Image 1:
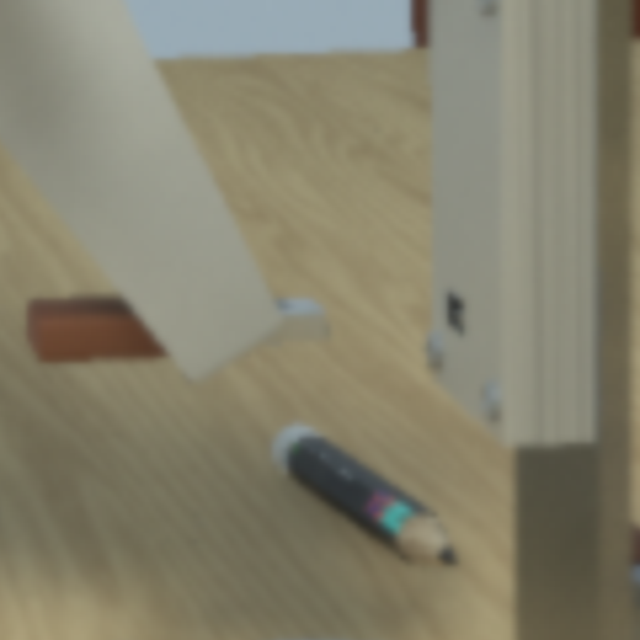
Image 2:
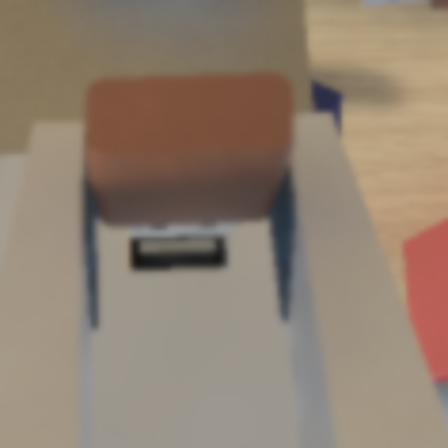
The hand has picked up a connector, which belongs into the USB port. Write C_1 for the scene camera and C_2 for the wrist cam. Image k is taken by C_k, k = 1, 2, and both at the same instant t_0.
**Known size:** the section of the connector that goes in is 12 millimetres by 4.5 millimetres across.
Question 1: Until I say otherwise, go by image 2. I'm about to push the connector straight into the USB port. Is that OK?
Yes. It's lined up and straight, so guide it straight in.
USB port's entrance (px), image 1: (455, 313)
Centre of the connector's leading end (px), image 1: (319, 319)
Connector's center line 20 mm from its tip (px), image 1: (186, 324)
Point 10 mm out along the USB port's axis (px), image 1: (389, 316)
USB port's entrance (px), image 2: (178, 251)
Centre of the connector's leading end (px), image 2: (181, 217)
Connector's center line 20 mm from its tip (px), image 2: (184, 176)
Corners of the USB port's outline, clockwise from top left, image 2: (128, 234), (225, 230), (227, 267), (130, 271)
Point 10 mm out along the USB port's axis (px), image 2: (179, 235)
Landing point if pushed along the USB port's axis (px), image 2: (178, 251)
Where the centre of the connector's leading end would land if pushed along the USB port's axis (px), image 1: (455, 313)
